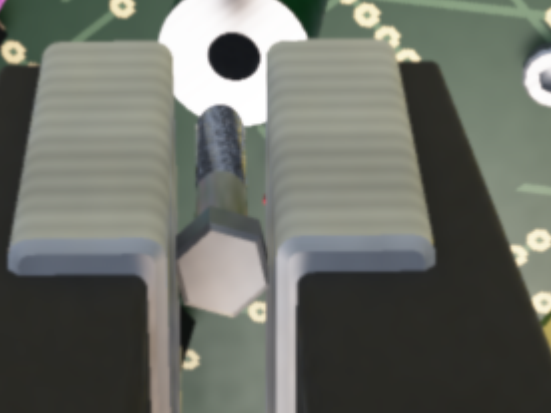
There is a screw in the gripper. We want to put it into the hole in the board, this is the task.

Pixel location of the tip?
(220, 124)

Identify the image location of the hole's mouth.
(234, 56)

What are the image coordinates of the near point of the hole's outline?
(242, 33)

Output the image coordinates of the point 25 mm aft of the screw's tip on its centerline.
(221, 272)

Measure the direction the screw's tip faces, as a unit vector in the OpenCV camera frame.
[-0.01, -0.30, 0.95]

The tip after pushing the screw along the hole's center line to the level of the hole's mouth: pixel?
(234, 83)

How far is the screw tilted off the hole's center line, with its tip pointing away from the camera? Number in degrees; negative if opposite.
12.4

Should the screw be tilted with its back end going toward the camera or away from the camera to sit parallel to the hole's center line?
Away

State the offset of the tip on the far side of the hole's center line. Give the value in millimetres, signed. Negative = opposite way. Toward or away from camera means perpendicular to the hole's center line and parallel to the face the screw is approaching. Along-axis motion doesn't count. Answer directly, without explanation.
1.9

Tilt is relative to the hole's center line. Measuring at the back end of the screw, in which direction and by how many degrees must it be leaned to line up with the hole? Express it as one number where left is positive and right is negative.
+5.6°
